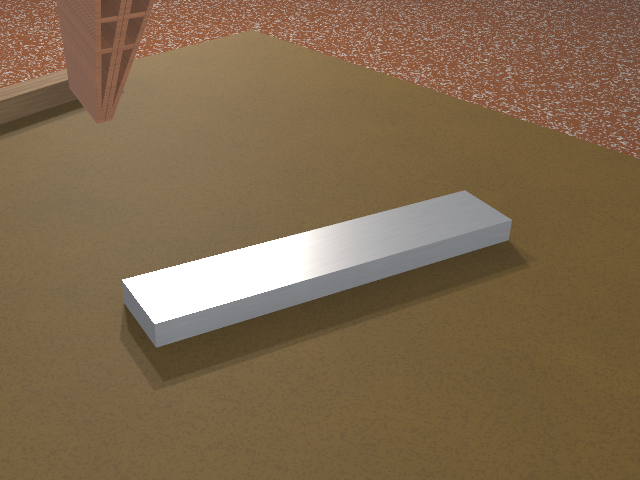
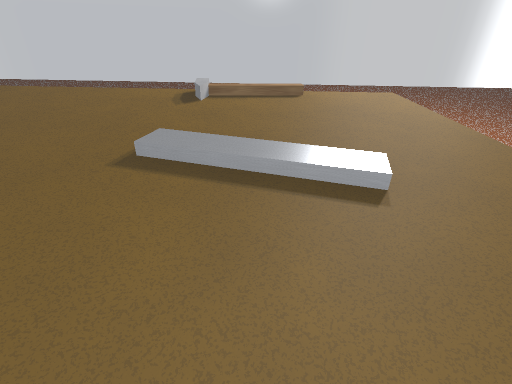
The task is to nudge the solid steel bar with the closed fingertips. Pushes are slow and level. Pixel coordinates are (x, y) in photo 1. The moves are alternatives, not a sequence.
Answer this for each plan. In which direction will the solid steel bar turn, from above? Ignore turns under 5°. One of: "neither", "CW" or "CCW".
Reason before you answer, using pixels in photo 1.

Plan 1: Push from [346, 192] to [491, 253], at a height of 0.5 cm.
Center of mass: [331, 258]
Looking along the push, its line passes 7.1 cm left of the center of mass.
Pushing on the left turns it clockwise.
Answer: CW

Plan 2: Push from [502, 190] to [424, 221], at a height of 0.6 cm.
Center of mass: [331, 258]
The line of the push goes through the center of mass.
That leaves almost no lever to turn it.
Answer: neither

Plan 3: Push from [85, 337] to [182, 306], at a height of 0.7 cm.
Center of mass: [331, 258]
The line of the push goes through the center of mass.
That leaves almost no lever to turn it.
Answer: neither

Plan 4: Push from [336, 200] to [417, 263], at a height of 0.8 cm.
Center of mass: [331, 258]
Looking along the push, its line passes 3.8 cm left of the center of mass.
Pushing on the left turns it clockwise.
Answer: CW

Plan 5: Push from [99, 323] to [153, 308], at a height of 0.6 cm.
Center of mass: [331, 258]
Looking along the push, its line passes 0.1 cm left of the center of mass.
That leaves almost no lever to turn it.
Answer: neither
